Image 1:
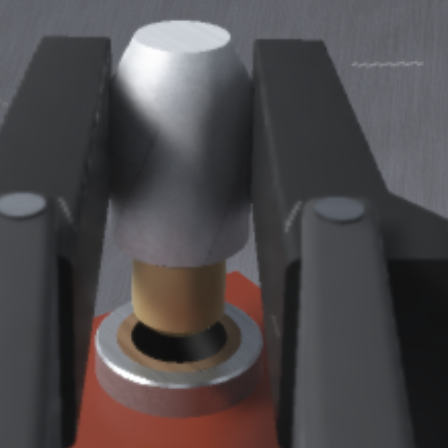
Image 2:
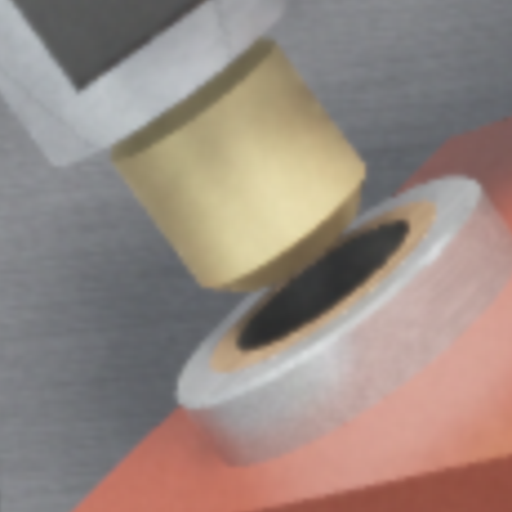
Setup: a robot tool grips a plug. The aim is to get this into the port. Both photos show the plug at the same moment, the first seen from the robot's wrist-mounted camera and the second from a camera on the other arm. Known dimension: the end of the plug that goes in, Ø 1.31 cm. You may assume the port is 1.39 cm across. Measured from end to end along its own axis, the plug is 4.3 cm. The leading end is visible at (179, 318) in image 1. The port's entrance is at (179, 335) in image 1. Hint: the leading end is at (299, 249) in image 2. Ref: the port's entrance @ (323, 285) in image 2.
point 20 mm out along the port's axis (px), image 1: (180, 211)
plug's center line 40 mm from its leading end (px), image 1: (181, 56)
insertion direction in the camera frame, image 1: [-0.01, 0.94, 0.35]
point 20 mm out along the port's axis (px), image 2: (144, 37)
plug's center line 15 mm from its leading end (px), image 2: (165, 62)
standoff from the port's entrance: 3 mm
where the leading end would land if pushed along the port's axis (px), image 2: (325, 284)
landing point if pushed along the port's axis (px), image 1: (178, 336)
